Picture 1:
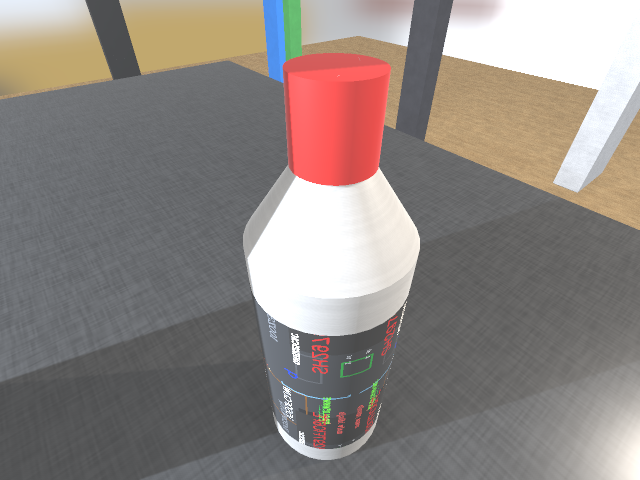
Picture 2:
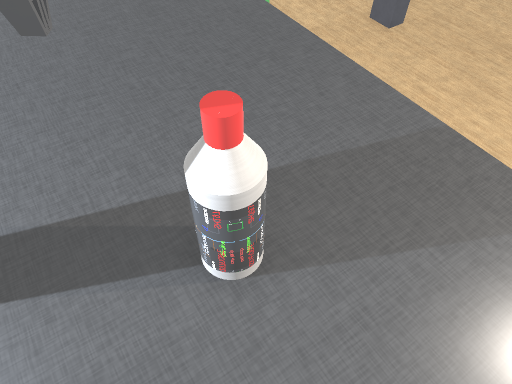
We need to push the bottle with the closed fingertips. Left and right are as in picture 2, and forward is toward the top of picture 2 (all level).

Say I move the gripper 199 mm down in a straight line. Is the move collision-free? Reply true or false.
true
